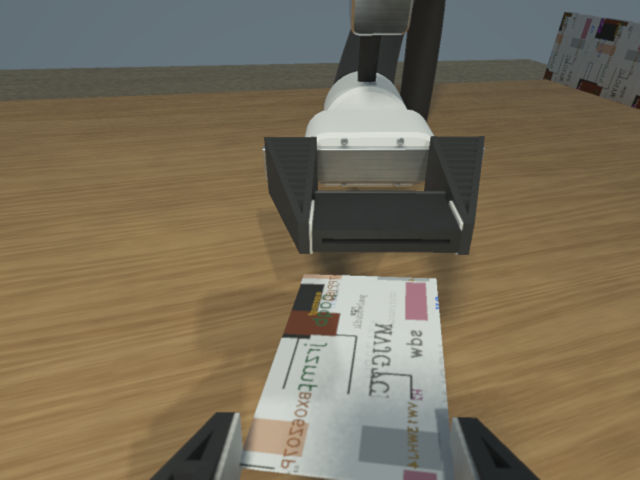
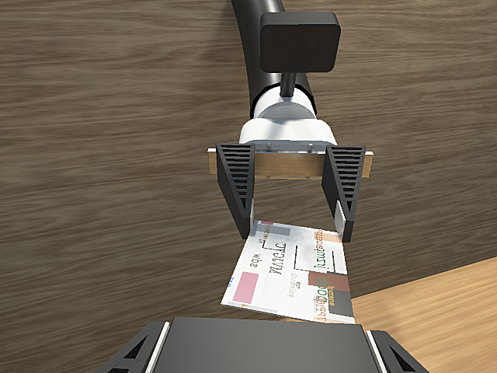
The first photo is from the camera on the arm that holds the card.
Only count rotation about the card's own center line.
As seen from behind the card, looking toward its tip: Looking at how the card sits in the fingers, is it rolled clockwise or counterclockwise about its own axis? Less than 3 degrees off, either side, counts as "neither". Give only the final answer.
Counterclockwise

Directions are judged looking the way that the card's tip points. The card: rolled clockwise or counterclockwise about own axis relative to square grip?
Counterclockwise

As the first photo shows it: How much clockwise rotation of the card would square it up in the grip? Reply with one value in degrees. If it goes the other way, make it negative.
4
